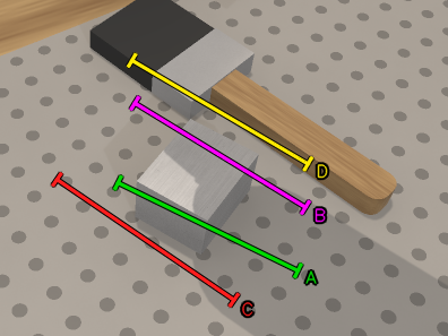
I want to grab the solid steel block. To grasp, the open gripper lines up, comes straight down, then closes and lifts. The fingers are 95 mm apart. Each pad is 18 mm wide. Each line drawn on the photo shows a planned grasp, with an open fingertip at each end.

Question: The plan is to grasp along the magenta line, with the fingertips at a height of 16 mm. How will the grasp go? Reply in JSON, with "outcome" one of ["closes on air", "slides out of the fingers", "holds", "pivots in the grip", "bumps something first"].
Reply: {"outcome": "holds"}
